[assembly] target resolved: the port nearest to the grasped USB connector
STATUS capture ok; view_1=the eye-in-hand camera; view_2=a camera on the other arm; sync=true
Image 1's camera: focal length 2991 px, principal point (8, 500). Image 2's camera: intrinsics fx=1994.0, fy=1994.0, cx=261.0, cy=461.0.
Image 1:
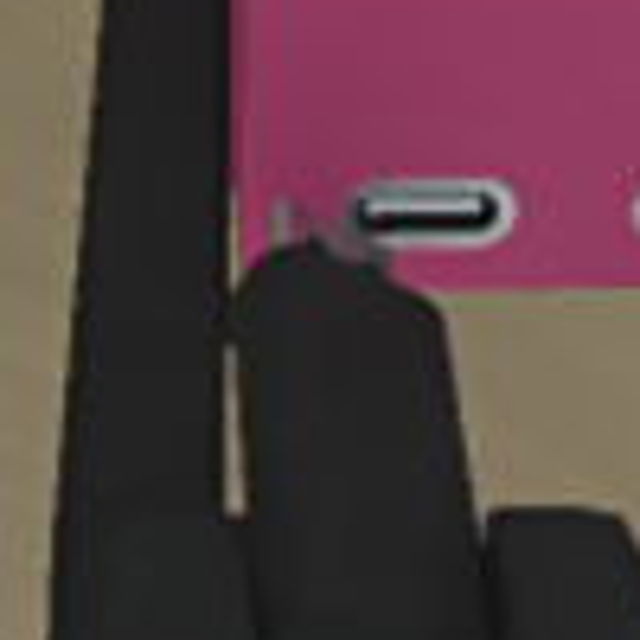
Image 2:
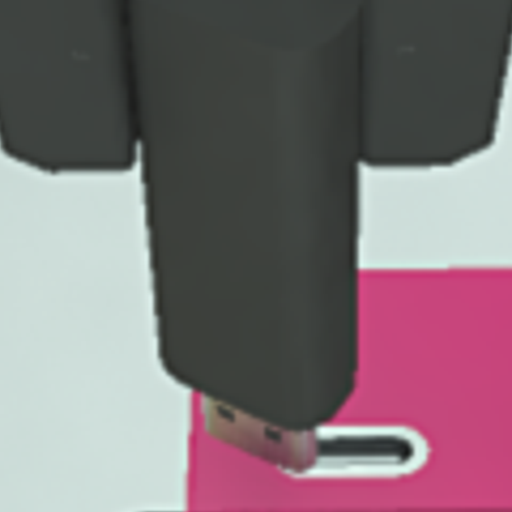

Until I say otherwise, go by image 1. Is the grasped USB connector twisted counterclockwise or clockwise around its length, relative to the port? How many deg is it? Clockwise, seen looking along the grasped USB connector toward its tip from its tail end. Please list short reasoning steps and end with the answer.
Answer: Across its tip, its midline runs from (269, 207) to (386, 261)
Matched to the port, that would run from (259, 236) to (397, 232)
So it's rolled about 31° clockwise
Answer: 31° clockwise
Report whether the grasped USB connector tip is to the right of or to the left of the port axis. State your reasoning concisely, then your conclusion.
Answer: Tip at (328, 234), port at (426, 213)
Gap along the axis ≈ 1.3 mm
Pushed straight in, it lands at (326, 223)
Its miss has a component of 99.8 px left
Scale that way ≈ 16.97 px/mm
Offset = 99.8 / 16.97 = 5.9 mm
Answer: Left
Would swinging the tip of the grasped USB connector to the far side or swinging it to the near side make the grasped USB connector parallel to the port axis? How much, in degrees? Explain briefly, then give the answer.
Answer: If it were straight, the grasped USB connector would be seen about 32° from end-on
It's seen about 38° from end-on
Its tail end leans 38 - 32 = 6° to the far side, so its tip points to the near side
Answer: 6° to the far side
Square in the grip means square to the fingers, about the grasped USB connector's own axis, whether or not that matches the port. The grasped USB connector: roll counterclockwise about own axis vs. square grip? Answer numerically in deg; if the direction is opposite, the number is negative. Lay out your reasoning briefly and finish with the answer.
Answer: Across its tip, its midline runs from (269, 207) to (386, 261)
Square in the fingers, that would run from (259, 236) to (397, 232)
So it's rolled about 31° clockwise
Answer: -31
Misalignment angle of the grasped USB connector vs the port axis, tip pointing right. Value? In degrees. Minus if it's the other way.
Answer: 1
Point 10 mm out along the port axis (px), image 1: (443, 305)
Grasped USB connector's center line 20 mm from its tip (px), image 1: (355, 459)
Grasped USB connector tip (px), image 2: (260, 444)
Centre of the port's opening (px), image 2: (349, 451)
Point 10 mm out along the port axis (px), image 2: (349, 338)
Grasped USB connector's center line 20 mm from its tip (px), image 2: (251, 224)
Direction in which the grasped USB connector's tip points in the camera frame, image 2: [0.03, 0.64, 0.77]
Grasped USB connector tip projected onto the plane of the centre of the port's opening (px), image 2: (261, 458)
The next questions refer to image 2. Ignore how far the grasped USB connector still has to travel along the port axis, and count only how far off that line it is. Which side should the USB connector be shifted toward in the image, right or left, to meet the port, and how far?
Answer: Right, 5.9 mm
